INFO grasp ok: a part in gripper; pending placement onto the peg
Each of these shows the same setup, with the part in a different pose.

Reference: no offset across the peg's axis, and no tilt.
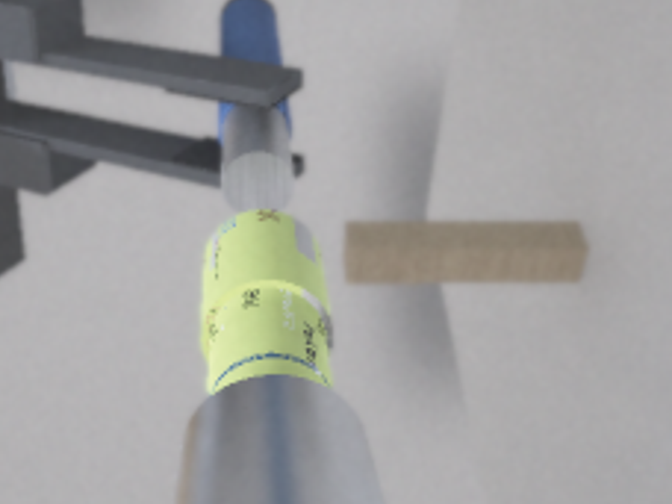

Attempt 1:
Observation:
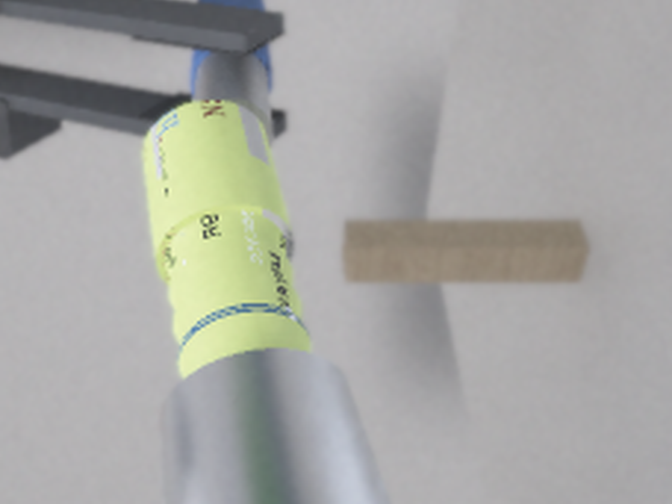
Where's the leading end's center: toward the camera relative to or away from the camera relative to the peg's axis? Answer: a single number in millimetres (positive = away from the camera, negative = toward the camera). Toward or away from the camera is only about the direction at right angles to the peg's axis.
-4.4

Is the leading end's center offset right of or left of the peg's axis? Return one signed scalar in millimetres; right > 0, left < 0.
-4.2

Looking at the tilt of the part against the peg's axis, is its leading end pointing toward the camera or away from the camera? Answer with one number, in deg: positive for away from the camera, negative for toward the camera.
-18.3

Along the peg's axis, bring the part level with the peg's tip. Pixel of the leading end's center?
(207, 111)

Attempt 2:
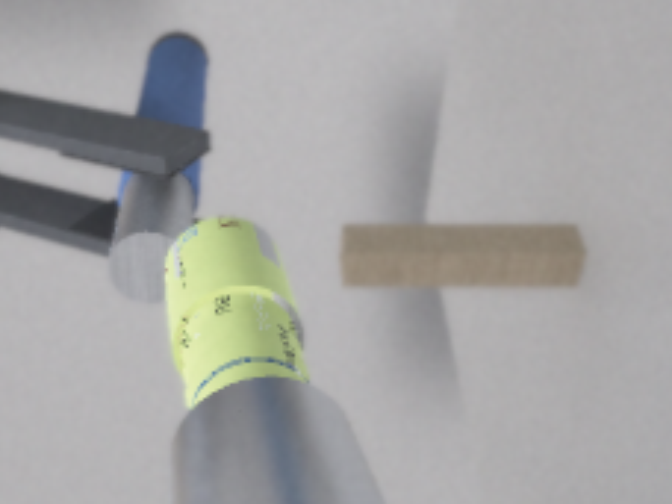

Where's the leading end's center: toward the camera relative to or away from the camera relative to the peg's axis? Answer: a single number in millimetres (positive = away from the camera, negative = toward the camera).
-5.0

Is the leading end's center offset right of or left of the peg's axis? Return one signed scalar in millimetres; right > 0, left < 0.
12.2

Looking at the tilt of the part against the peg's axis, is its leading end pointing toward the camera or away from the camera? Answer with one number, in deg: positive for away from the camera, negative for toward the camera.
1.5

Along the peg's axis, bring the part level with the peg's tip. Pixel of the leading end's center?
(223, 247)

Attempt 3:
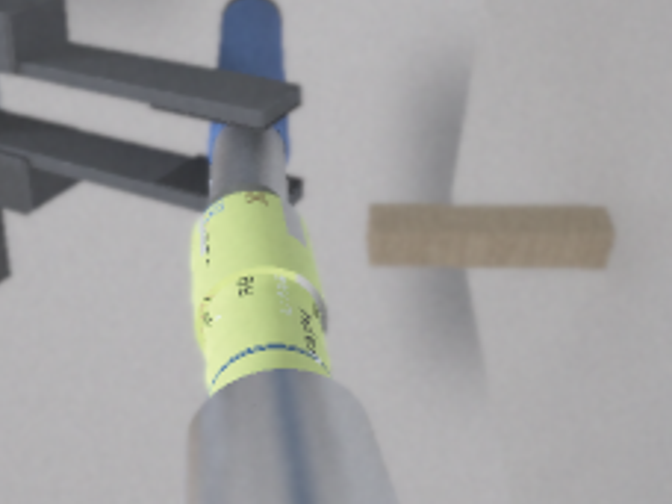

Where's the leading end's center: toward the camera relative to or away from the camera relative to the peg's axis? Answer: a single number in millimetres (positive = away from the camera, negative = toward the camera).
-0.1

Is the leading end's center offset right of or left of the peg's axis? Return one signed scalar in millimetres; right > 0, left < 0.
0.5

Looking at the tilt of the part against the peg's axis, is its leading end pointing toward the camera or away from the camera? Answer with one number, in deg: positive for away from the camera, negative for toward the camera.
-1.7

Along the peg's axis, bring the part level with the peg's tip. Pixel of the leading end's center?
(250, 218)

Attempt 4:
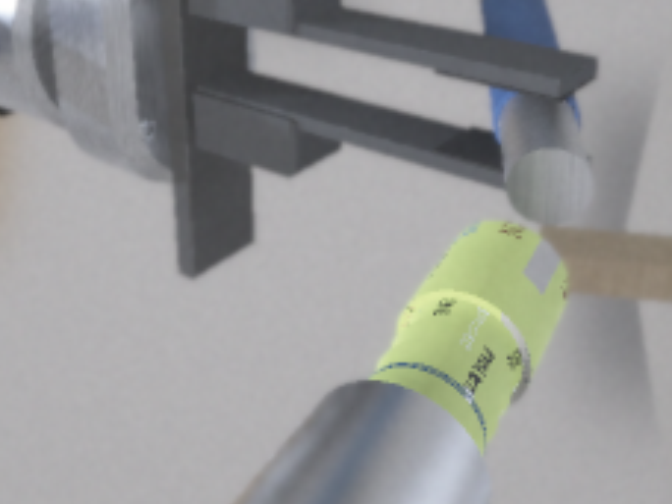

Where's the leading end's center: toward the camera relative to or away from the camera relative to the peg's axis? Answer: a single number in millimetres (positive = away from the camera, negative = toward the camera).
6.8

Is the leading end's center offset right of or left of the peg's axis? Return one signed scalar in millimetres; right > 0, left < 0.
-8.4

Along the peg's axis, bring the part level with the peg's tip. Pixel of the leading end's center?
(502, 230)
